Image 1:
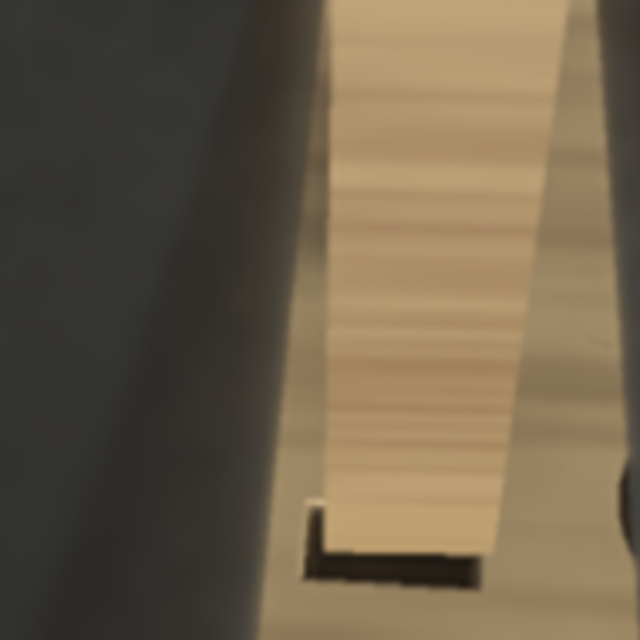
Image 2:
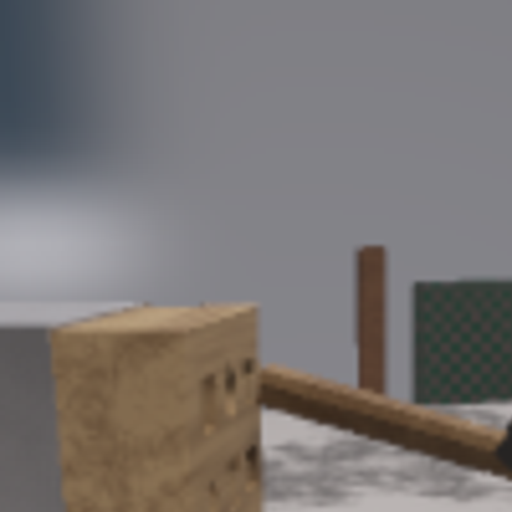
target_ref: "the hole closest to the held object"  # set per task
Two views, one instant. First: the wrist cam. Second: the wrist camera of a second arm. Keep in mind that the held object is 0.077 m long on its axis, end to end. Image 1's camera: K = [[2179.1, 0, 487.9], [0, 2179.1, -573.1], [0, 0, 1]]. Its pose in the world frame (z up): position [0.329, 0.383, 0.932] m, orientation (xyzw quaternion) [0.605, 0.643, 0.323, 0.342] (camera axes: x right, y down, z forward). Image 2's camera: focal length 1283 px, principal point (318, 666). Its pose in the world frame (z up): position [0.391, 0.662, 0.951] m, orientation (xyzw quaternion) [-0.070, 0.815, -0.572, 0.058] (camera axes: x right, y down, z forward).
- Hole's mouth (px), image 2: (249, 381)
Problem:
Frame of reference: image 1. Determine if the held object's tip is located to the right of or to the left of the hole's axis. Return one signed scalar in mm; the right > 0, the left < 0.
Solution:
0.7
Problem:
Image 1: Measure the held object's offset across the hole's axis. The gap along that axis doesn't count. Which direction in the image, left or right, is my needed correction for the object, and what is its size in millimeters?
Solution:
Left, 0.7 mm
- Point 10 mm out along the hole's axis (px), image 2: (294, 382)
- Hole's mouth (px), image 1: (396, 486)
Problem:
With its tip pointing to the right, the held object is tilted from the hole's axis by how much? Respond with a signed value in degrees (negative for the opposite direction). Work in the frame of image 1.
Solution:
-1
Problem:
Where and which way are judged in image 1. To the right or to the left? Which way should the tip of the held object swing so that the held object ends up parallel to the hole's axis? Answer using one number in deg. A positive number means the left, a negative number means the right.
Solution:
-1
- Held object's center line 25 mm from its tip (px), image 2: (369, 416)
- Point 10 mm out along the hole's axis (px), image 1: (396, 455)
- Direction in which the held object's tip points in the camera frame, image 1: [-0.06, 0.76, 0.65]
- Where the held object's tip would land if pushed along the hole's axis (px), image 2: (248, 384)
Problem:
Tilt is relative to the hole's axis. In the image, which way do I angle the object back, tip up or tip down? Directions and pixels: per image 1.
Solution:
Tip up
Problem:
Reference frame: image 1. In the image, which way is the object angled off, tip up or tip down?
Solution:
Tip down
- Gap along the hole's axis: 2.7 mm
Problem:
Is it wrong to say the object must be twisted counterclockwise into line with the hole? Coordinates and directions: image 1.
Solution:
Yes
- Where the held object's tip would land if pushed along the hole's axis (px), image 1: (410, 476)
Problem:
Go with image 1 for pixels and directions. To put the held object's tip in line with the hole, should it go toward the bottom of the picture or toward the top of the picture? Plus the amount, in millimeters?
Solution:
Down, 0.5 mm
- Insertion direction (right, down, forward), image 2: [-0.98, -0.05, 0.18]
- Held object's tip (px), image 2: (260, 384)
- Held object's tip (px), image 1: (410, 468)
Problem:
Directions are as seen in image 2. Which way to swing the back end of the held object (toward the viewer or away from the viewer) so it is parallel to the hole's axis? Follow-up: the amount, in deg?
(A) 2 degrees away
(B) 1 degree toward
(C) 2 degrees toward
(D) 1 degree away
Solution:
C
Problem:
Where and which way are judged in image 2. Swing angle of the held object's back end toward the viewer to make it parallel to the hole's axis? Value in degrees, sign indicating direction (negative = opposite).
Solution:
2
